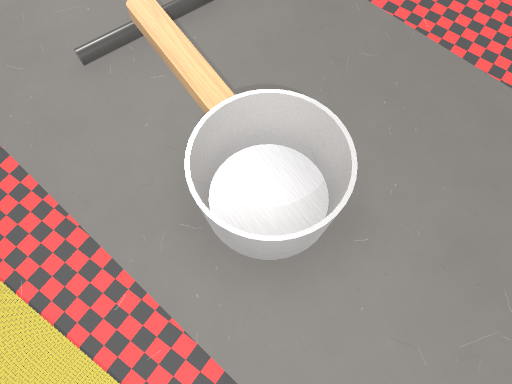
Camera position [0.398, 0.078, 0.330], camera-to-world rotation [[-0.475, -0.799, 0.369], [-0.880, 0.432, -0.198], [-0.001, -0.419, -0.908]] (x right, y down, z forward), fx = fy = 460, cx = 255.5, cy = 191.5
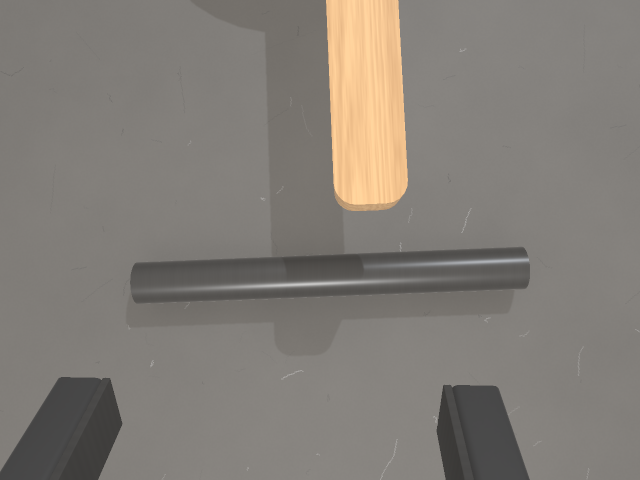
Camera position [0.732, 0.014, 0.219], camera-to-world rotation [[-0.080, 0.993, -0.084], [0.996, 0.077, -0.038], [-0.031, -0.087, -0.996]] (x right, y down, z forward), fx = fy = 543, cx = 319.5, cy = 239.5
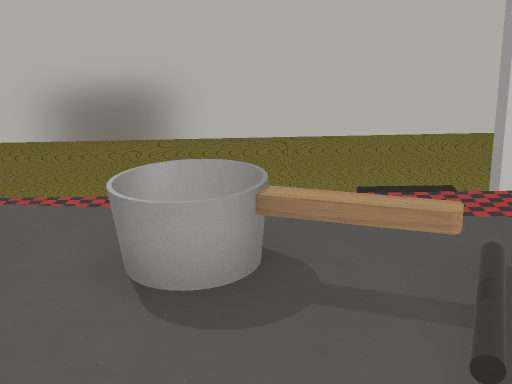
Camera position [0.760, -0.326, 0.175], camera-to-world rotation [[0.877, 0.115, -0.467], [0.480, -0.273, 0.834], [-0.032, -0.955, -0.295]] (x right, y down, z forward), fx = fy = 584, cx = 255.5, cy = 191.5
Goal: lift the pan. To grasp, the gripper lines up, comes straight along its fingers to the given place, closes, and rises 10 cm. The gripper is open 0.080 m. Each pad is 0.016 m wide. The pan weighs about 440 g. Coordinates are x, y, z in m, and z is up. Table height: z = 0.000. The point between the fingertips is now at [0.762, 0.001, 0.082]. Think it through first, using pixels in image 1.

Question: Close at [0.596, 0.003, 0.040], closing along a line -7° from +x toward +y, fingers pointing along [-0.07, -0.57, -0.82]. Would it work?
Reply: Open fingertips: [203, 61] and [238, 142]
Their height above the table: 0.040 m
Way in: a finger hits the pan at [172, 52].
Answer: No.
